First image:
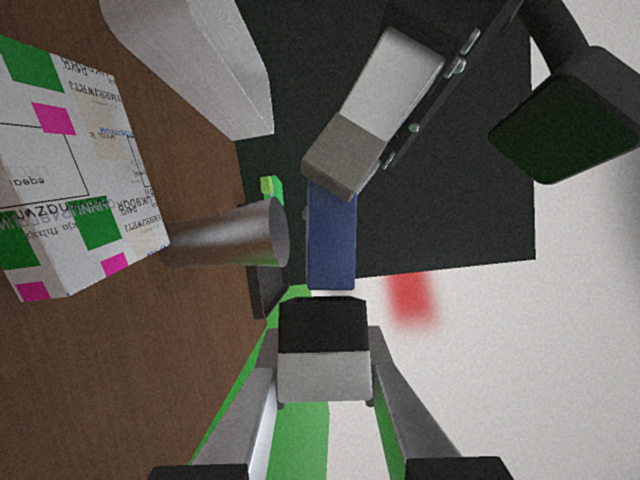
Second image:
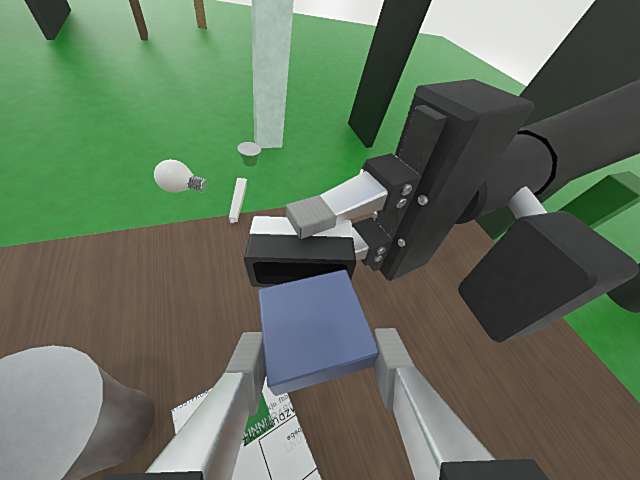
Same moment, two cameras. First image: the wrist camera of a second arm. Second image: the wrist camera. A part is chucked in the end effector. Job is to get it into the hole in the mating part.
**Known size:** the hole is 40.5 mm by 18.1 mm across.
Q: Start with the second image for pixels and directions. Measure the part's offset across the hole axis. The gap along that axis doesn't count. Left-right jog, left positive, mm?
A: 1.8 mm
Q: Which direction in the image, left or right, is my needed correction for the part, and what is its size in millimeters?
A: Left, 1.8 mm
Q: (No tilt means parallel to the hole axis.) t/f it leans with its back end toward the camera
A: true
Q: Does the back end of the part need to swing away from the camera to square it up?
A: Yes
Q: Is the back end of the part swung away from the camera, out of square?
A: No
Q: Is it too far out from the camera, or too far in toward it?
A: Too far in toward the camera, 1.4 mm.
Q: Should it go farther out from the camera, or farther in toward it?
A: Farther out from the camera, 1.4 mm.
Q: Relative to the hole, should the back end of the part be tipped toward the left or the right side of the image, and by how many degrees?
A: Toward the left side, 14 degrees
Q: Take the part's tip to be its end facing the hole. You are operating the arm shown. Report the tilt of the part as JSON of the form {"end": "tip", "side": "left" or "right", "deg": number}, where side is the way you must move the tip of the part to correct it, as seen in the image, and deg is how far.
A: {"end": "tip", "side": "right", "deg": 14}
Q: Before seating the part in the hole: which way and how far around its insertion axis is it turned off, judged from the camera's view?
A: counterclockwise 5°
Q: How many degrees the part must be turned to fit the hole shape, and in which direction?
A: 5° clockwise
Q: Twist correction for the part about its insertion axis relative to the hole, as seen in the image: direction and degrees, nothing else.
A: clockwise 5°
